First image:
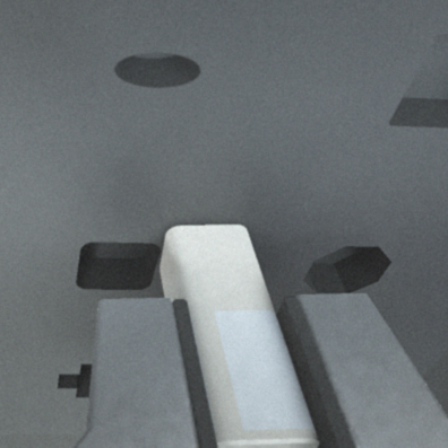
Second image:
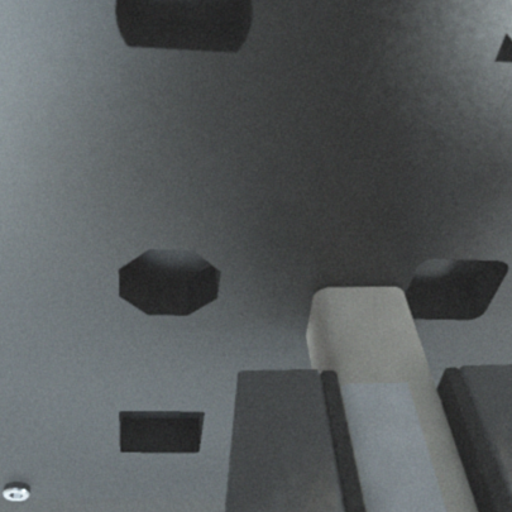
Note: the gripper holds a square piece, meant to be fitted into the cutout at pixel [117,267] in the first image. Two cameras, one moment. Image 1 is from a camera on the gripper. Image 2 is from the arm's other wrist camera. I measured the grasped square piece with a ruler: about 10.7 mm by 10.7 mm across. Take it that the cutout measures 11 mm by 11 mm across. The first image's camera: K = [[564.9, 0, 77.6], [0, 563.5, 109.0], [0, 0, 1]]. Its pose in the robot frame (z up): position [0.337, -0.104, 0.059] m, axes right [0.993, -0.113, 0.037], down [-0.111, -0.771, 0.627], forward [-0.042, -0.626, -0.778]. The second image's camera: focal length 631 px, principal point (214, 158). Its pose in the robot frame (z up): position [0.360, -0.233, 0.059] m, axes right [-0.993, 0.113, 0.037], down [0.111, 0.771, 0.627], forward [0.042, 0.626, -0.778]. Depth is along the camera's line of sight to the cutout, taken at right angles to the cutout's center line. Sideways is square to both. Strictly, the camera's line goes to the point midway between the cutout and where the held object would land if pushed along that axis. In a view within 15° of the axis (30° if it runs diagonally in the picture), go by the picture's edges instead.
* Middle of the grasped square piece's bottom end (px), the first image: (201, 249)
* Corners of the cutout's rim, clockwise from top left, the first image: (81, 241), (162, 243), (149, 290), (74, 289)
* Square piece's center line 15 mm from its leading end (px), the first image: (228, 356)
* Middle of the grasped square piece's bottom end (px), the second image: (353, 314)
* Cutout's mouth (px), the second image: (452, 291)
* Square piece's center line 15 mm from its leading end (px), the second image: (383, 433)
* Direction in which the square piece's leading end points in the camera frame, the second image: [-0.04, -0.63, 0.78]
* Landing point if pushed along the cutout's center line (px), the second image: (352, 313)
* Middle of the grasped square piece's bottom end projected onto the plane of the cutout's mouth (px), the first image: (201, 248)
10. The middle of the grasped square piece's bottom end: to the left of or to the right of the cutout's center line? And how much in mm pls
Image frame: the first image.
12 mm right
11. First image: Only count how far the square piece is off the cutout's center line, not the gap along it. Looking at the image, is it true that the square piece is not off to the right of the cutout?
No
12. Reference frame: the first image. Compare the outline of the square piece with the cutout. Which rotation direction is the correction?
Clockwise
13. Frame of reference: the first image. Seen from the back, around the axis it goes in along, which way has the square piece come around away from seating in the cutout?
Counterclockwise
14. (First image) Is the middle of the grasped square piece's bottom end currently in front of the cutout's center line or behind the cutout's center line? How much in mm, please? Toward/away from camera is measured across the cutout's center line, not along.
1 mm in front
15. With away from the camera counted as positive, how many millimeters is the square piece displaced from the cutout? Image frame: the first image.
-1 mm
